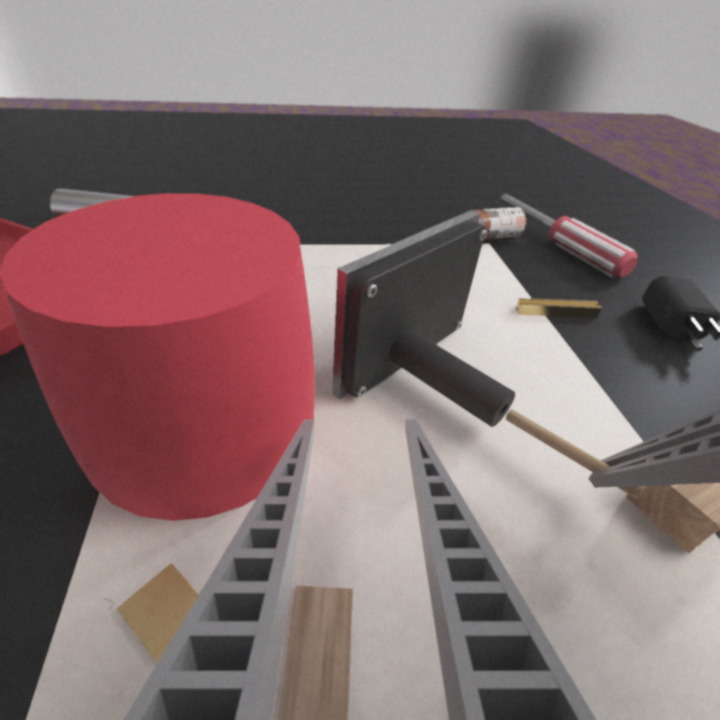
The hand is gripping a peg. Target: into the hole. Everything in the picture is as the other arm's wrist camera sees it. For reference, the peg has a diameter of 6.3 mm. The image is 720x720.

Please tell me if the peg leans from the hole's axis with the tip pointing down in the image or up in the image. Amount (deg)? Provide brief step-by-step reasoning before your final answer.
Tip at [508, 414]
50 mm back along its center line: [612, 475]
If it were straight, that would be at [610, 478]
The difference has a component of 3.3 px up in the image
At about 2.34 px/mm, that's 3.3 / 2.34 = 1.4 mm
Its tail end leans asin(1.4 / 50) = 2° that way, so its tip points down in the image
Final answer: down, 2°
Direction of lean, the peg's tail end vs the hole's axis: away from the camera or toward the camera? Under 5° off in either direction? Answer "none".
none
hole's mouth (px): [503, 409]
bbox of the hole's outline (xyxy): [499, 403, 508, 416]
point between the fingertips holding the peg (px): [597, 473]
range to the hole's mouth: 23.1 cm
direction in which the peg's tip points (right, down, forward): [-0.72, -0.46, 0.52]
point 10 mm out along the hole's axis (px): [522, 421]
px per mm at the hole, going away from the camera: 0.4
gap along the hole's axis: 2.9 mm
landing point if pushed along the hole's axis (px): [503, 411]
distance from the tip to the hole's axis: 0.8 mm
